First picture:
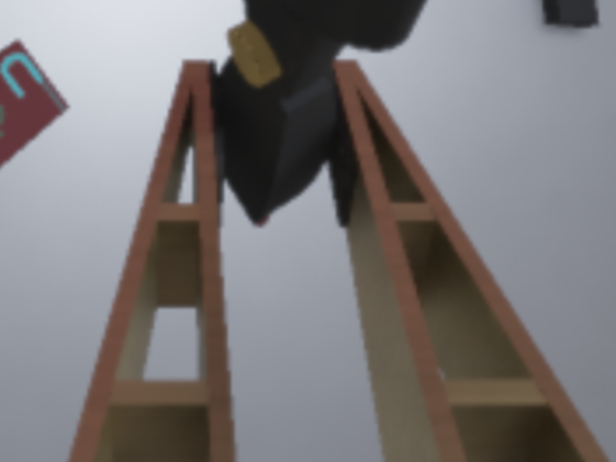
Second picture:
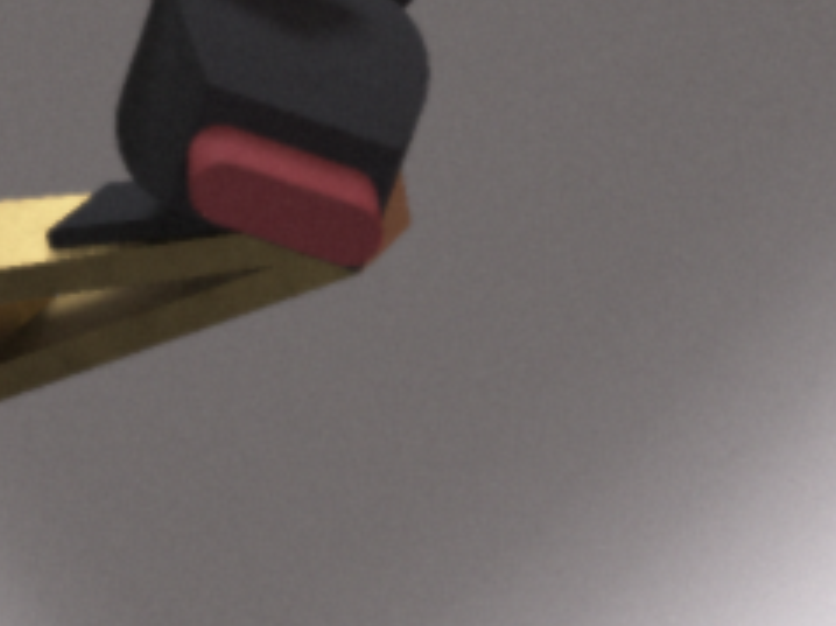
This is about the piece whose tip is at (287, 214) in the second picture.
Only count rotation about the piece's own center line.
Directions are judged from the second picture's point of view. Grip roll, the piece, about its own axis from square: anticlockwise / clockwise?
clockwise

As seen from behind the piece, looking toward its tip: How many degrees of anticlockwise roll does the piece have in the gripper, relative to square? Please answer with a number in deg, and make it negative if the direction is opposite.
31

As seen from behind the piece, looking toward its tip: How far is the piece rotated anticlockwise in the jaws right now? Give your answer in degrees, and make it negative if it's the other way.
31

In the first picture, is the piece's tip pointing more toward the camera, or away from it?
away

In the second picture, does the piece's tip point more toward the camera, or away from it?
toward
